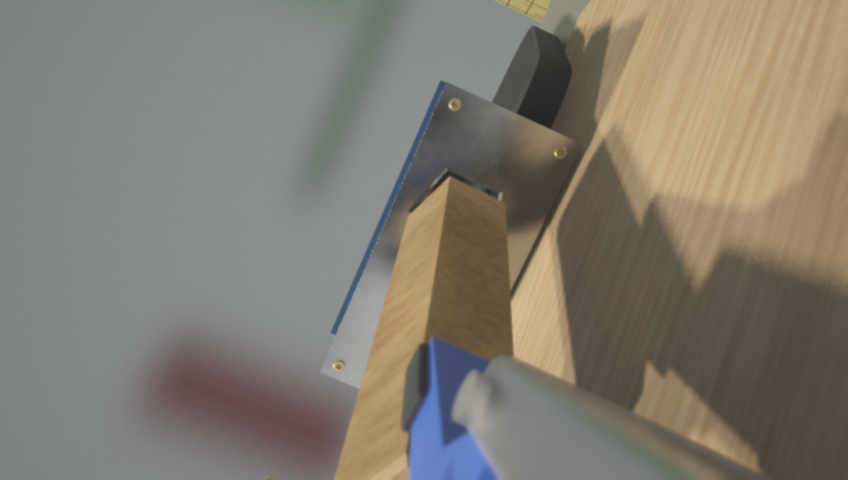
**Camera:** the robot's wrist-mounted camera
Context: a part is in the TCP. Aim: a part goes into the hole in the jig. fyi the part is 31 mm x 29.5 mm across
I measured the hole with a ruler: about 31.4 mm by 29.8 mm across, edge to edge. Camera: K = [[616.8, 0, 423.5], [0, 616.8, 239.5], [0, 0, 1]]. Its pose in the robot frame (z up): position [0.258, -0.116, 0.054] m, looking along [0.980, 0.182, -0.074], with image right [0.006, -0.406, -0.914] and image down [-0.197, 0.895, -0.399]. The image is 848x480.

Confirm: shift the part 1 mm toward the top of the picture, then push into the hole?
Not yet. That move goes the wrong way. Tilt the part's back end 5° to the right and 16° toward the top of the picture, pivoting on its leading end. Shift the part 1 mm toward the bottom of the picture. Then slide it straight in.

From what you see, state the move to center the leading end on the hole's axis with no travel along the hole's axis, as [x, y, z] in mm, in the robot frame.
[0.0, 0.8, -0.6]

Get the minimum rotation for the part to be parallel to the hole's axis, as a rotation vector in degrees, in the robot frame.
[0, 2, 16]

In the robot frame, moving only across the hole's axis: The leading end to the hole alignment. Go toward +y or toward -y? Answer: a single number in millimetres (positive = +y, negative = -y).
+1
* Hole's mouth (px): (457,217)
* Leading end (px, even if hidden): (459,222)
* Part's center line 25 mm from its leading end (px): (455,259)
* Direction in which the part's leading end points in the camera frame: [0.09, -0.45, 0.89]

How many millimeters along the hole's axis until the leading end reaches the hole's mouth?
Unclear when looking along the axis: roughly 0 to 23 mm. A look from the side would settle it.
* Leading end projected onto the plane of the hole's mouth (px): (456,214)
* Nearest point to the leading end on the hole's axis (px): (459,225)
